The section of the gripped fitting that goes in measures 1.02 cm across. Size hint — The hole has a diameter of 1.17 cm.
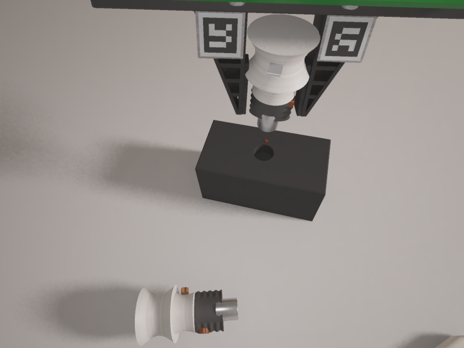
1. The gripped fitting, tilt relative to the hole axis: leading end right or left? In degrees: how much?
Left, 3.0°
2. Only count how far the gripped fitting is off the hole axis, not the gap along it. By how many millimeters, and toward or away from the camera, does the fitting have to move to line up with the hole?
4.0 mm away from the camera.
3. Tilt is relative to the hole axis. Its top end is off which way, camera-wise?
Away from the camera.
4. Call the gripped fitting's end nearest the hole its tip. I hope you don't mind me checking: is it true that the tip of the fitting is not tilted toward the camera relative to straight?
No
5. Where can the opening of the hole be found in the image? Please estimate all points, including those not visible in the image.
[263, 152]
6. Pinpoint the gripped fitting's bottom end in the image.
[267, 124]
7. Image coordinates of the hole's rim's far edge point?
[264, 144]
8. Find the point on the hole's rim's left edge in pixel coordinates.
[253, 151]
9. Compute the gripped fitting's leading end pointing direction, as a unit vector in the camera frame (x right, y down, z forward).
[-0.02, 0.56, 0.83]
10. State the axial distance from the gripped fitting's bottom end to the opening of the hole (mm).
28.9 mm
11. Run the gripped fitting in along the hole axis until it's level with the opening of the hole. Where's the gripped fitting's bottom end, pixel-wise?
[264, 158]
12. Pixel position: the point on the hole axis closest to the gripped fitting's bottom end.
[266, 118]
